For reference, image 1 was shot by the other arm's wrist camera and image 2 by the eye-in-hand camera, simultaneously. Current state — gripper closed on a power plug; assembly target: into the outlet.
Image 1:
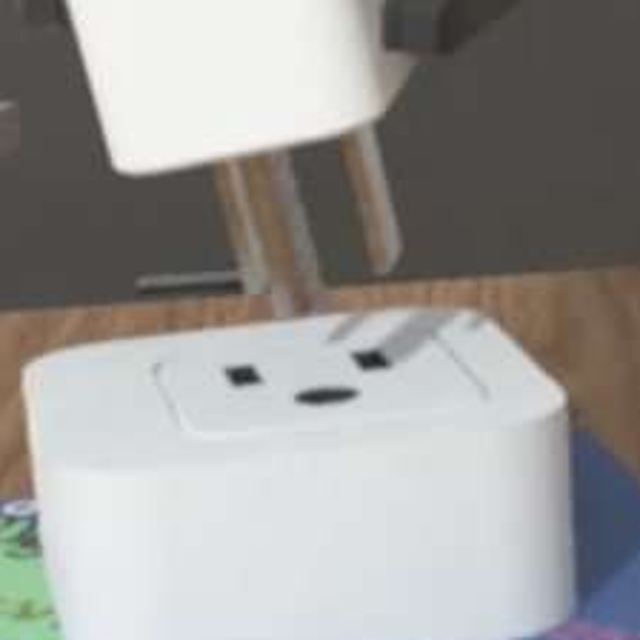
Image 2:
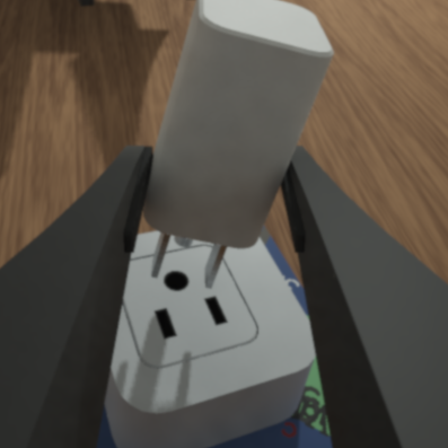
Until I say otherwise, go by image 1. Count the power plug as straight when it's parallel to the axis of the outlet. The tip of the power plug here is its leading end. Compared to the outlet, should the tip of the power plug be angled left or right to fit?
Left.

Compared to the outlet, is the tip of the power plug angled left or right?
Right.

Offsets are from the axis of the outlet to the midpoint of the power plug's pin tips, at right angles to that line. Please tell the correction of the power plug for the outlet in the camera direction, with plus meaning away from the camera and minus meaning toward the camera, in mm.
+4.3 mm

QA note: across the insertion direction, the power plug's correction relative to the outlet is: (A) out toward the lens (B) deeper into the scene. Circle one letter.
B

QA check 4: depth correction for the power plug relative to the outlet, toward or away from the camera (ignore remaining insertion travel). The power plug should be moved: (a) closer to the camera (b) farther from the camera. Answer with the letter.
b

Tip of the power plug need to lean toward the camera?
Yes

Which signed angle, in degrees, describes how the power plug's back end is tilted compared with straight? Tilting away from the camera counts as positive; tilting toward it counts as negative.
-2°

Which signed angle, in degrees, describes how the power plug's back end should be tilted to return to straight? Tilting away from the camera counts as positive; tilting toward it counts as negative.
+2°
